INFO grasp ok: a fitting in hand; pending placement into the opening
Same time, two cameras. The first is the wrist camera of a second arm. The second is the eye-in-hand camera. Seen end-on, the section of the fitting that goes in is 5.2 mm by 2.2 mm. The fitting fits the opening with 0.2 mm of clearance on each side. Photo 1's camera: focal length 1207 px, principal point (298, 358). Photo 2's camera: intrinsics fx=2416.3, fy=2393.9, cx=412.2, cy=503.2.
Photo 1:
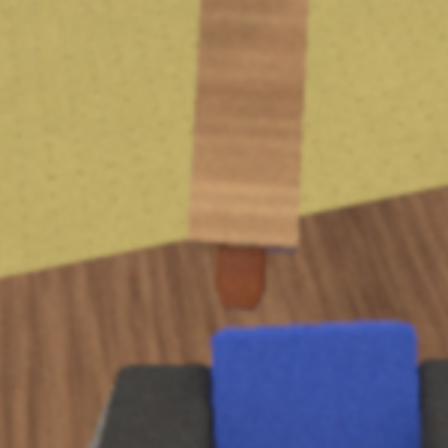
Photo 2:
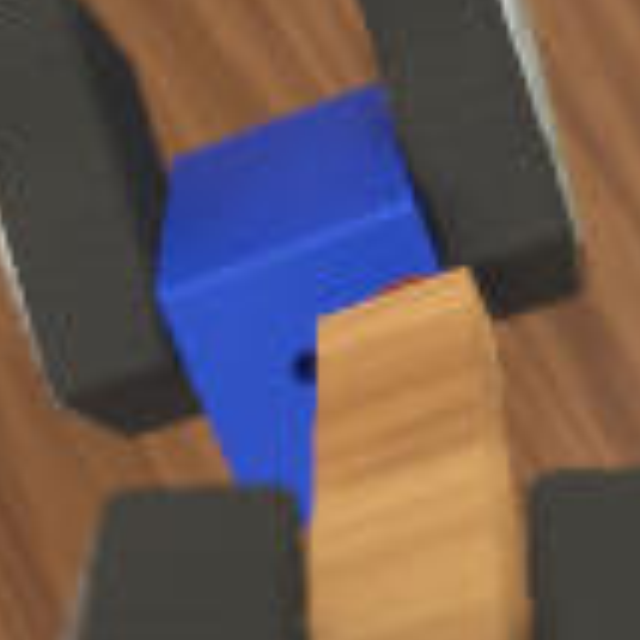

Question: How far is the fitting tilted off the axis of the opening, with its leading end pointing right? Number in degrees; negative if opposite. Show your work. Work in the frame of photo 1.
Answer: Leading end at (239, 308)
30 mm back along its center line: (253, 24)
If it were straight, that would be at (225, 12)
The difference has a component of 27.0 px right
At about 9.71 px/mm, that's 27.0 / 9.71 = 2.8 mm
Its back end leans asin(2.8 / 30) = 5° that way, so its leading end points left
So: -5

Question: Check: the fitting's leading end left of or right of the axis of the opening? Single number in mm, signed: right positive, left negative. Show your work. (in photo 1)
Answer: Leading end at (239, 308), opening at (310, 326)
Gap along the axis ≈ 2.2 mm
Pushed straight in, it lands at (240, 330)
Its miss has a component of 70.3 px left
Scale that way ≈ 9.58 px/mm
Offset = 70.3 / 9.58 = 7.3 mm
So: -7.3

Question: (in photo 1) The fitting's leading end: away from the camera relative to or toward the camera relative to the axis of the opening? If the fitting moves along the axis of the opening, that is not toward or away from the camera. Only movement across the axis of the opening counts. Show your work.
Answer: Photo 1: leading end at (239, 308), opening at (310, 326)
Photo 2: leading end at (404, 286), opening at (327, 361)
Let g be the gap along the axis, d the offset away from photo 1's camera, and s the offset to the right in photo 1
s ≈ -7.3 mm
In photo 1 it looks 2.1 mm out along the axis: 1.0 g + 0.02 d = 2.1
In photo 2 it looks -4.8 mm out along the axis: 0.3 g + 0.93 d + 0.24 s = -4.8
Solving: g = 2.2 mm, d = -4.0 mm
So: Toward

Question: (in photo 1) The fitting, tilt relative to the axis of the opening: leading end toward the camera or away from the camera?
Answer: Toward

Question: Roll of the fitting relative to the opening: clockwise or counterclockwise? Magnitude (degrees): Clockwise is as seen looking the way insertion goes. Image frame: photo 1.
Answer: Counterclockwise, 1 deg
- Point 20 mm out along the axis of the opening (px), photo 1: (302, 136)
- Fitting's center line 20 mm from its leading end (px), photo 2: (409, 411)
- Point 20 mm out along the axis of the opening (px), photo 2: (337, 449)
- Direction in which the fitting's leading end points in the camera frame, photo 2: [-0.02, -0.49, 0.87]
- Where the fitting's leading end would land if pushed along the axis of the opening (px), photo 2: (402, 278)

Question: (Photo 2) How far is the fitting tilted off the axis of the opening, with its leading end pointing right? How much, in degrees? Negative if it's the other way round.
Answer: 4

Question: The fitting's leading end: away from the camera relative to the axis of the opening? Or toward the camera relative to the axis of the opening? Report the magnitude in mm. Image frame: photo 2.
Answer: Toward, 5.3 mm

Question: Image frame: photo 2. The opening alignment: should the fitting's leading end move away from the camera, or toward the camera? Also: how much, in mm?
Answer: Away, 5.3 mm
